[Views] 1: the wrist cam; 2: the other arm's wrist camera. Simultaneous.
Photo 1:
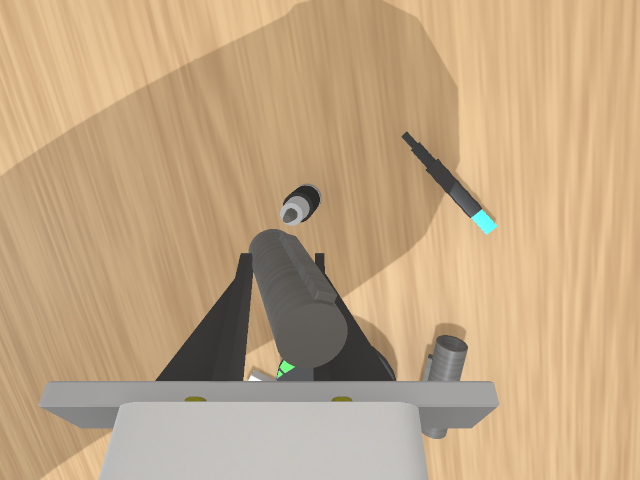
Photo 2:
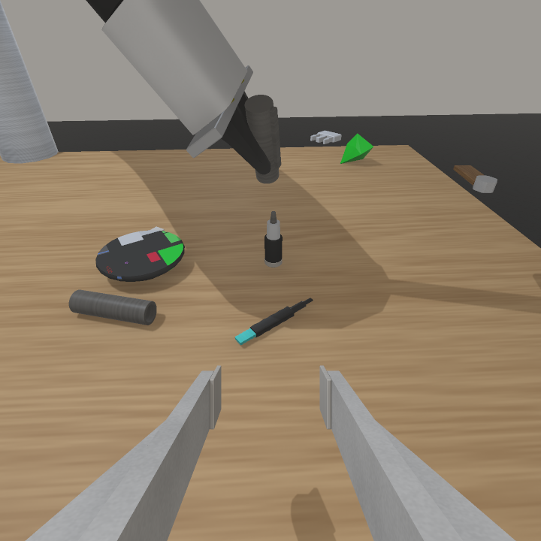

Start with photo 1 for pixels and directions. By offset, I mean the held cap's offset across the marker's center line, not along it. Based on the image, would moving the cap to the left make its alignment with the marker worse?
No
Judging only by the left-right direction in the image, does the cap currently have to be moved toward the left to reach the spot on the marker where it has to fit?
Yes
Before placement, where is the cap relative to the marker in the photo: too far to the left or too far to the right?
It's too far to the right.
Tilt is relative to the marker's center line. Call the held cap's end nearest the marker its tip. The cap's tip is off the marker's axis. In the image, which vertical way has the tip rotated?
Up
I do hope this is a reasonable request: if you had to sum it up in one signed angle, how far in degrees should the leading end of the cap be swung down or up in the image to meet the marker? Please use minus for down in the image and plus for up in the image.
-2°
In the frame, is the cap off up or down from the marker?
down
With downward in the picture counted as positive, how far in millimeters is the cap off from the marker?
+4.2 mm
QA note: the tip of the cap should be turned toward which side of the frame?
Right
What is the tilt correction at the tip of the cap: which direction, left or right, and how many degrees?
Right, 25°
